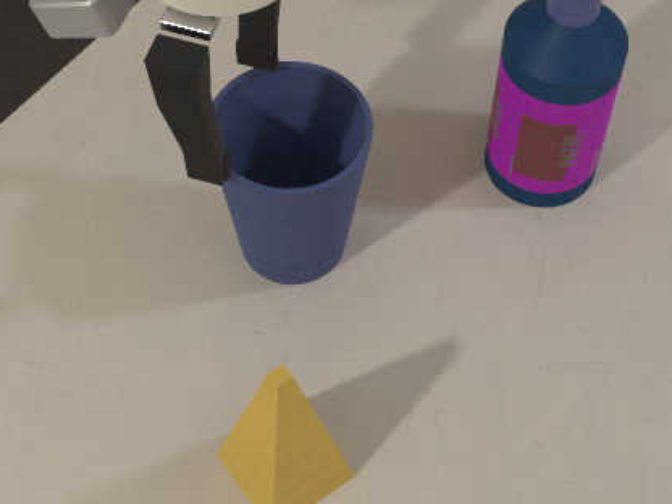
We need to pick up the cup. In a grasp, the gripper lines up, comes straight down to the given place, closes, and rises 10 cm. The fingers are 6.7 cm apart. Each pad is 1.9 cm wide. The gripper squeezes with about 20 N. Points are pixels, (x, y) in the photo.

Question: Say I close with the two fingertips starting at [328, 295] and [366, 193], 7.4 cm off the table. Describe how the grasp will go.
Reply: A finger hits the cup on the way in.
